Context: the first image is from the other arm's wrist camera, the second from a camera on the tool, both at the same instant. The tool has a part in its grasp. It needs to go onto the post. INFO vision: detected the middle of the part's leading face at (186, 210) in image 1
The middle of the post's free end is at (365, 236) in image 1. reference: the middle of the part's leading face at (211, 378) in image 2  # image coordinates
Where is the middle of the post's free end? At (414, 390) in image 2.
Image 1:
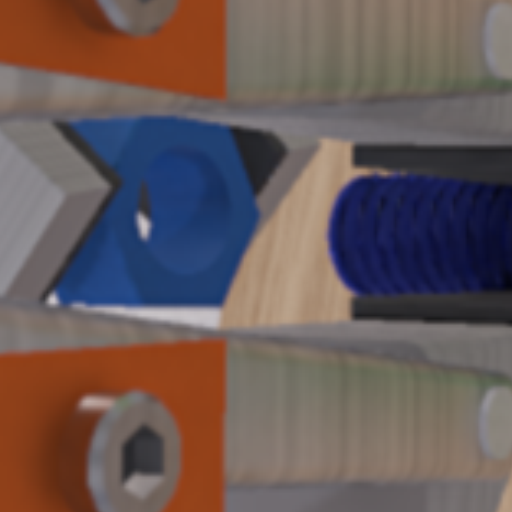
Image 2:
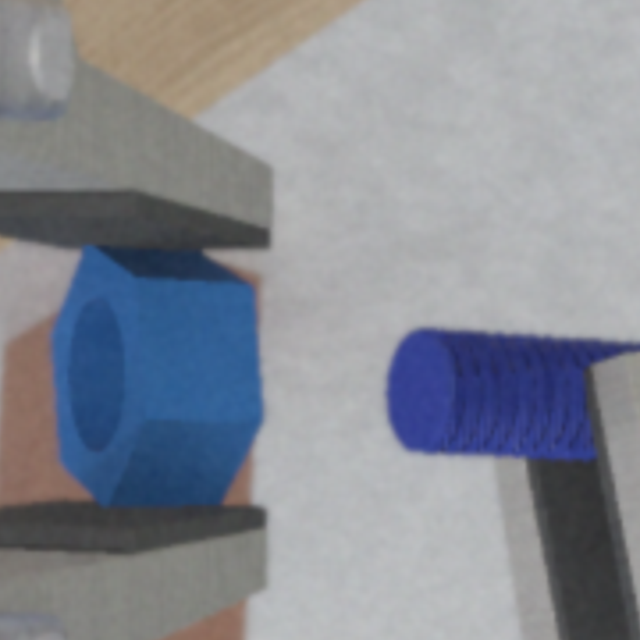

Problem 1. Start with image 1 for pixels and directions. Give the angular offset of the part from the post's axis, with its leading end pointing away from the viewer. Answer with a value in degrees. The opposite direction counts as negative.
1
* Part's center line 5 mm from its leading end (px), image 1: (145, 209)
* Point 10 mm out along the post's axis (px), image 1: (278, 234)
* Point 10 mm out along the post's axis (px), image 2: (316, 386)
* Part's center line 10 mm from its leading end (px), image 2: (98, 375)
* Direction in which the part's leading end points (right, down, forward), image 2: [0.83, -0.02, 0.55]
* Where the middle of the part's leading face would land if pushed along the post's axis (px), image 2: (426, 388)
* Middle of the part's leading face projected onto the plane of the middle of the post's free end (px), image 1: (364, 213)
